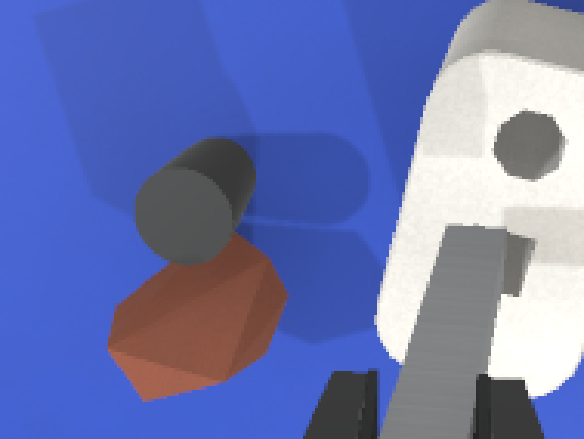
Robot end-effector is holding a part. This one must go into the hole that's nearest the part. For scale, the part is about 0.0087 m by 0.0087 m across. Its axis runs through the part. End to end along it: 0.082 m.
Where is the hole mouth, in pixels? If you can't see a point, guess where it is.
[496, 261]

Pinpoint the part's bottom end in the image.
[474, 253]

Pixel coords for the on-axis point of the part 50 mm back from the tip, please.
[437, 409]

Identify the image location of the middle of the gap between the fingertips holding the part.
[425, 425]

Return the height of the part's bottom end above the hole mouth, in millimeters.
8.8 mm

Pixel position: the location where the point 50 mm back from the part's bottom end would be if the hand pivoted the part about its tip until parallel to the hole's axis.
[443, 412]

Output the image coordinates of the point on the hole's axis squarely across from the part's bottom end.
[493, 282]

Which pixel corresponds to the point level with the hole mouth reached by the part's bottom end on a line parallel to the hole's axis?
[478, 233]

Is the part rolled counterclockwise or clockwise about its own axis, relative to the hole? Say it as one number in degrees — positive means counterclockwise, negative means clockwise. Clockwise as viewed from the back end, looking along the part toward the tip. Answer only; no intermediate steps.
11

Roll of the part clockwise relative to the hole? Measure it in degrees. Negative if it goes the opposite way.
-11

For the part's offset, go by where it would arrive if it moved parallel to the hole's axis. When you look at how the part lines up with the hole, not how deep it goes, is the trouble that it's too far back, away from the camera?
No

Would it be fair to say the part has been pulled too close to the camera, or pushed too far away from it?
pulled

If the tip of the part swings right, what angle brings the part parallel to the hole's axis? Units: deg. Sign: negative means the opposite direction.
-1
